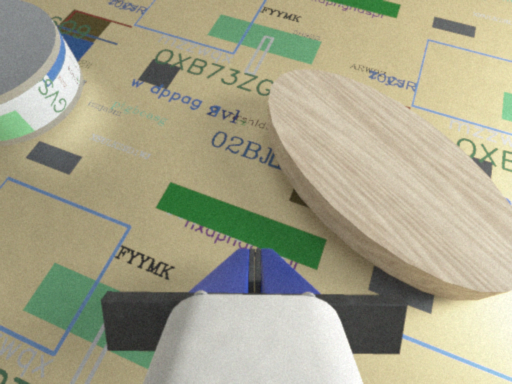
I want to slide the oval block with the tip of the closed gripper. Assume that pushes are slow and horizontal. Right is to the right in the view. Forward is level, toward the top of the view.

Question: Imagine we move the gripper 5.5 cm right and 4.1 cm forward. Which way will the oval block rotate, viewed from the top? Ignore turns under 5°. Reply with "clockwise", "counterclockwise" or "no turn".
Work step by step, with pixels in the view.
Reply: The push goes from (254, 257) to (360, 181).
In the view, it goes mostly right.
The center of mass is at (377, 173).
The push's line passes through the center of mass.
Pushing right, through the center of mass, slides it with almost no turn.
Answer: no turn
